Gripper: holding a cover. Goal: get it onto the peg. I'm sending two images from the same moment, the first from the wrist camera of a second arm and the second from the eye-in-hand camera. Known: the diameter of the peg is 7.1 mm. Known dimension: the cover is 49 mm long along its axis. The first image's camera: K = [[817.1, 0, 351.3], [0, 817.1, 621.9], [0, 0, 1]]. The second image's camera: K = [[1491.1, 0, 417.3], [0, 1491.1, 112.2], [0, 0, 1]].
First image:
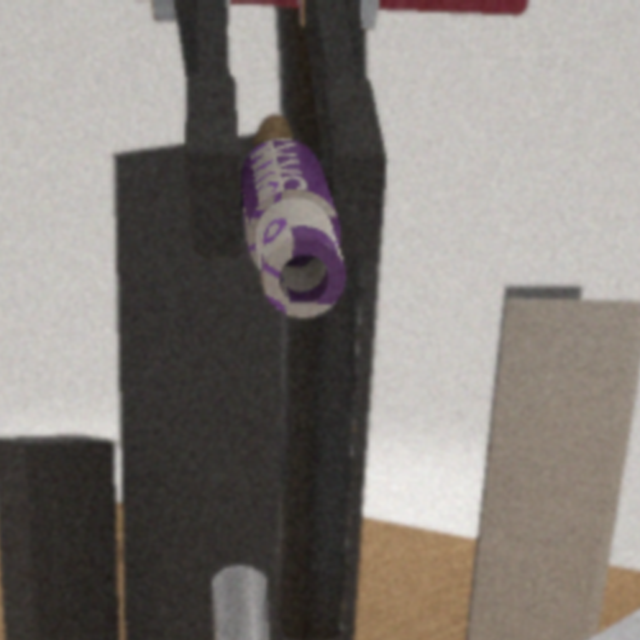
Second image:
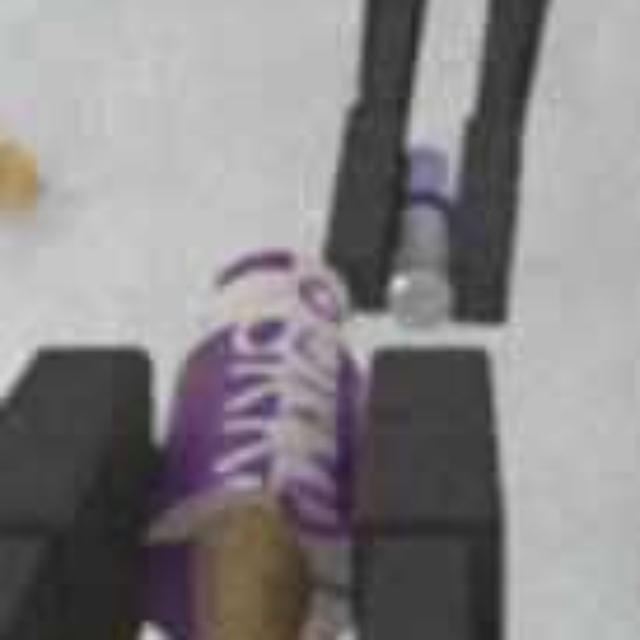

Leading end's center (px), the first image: (304, 279)
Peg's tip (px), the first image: (239, 575)
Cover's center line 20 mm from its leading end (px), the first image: (290, 219)
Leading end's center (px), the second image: (278, 313)
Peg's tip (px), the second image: (420, 303)
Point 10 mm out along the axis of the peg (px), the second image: (419, 321)
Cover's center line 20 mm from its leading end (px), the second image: (264, 455)
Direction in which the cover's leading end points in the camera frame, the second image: [-0.04, -0.39, 0.92]
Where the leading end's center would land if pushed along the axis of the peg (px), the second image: (317, 235)
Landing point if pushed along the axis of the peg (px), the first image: (327, 545)

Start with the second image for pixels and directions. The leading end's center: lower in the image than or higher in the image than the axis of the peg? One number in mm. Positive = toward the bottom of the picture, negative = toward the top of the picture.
-8

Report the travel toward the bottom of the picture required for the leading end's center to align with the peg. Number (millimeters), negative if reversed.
8

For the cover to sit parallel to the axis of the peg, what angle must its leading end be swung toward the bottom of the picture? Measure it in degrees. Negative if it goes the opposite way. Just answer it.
19

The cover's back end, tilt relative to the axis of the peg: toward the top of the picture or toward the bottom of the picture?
Down

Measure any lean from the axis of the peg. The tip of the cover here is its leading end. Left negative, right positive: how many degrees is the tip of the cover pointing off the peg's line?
-2°
